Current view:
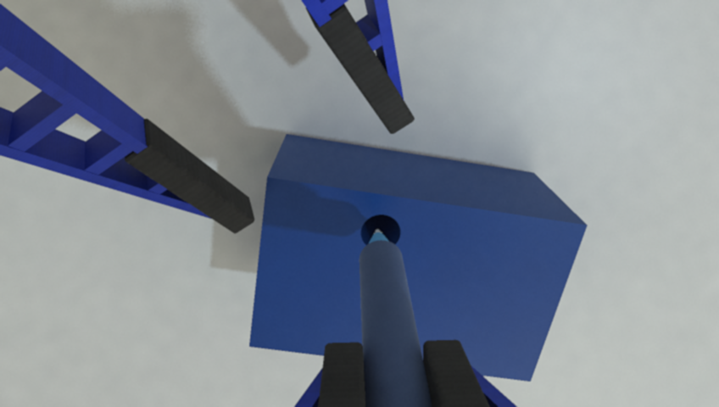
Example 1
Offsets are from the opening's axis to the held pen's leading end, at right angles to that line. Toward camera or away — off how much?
2.7 mm toward the camera.
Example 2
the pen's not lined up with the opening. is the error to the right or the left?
to the left
